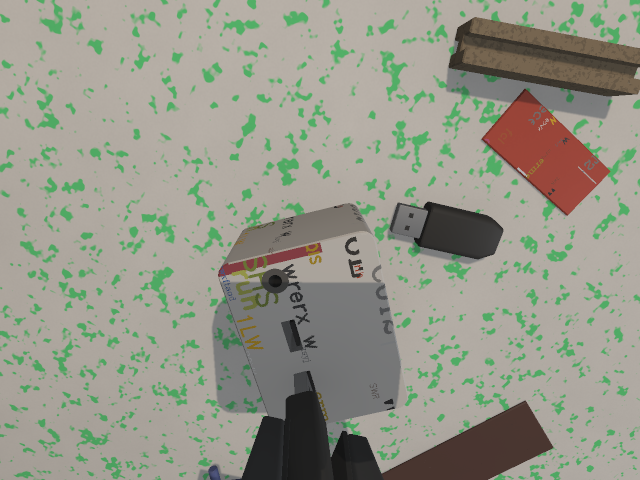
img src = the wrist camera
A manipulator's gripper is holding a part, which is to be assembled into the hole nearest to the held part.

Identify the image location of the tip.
[304, 384]
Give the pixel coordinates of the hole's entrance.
[307, 385]
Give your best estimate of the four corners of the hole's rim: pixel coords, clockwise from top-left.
[296, 373], [309, 370], [318, 397], [305, 400]
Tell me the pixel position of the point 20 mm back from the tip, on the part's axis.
[307, 433]
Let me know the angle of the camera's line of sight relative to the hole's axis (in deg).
39
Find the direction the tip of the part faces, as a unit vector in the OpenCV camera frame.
[-0.10, -0.38, 0.92]
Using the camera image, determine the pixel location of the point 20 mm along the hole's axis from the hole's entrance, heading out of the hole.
[307, 430]
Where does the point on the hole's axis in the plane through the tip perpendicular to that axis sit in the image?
[307, 388]
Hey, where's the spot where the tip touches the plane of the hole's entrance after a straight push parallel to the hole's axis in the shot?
[304, 382]
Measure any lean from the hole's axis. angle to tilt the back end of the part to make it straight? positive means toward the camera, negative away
+4°
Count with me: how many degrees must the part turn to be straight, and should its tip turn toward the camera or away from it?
4 degrees, away from the camera.
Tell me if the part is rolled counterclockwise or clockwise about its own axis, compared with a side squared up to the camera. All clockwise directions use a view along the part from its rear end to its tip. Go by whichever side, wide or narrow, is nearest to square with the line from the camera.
counterclockwise
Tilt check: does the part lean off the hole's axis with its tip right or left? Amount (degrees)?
4° left
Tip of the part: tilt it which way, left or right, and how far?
4° to the right
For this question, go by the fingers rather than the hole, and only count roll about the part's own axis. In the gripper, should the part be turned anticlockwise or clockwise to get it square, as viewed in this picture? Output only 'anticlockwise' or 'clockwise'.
clockwise
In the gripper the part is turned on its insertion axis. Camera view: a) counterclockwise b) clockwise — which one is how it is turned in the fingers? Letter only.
a
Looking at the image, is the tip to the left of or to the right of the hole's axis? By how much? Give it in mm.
1.3 mm left
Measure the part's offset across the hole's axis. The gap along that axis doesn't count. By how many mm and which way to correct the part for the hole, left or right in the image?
1.3 mm right
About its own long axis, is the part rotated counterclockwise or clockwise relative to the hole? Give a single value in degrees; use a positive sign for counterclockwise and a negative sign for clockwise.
0
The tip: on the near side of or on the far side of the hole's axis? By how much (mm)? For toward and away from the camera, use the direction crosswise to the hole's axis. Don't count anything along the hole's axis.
1.5 mm to the near side
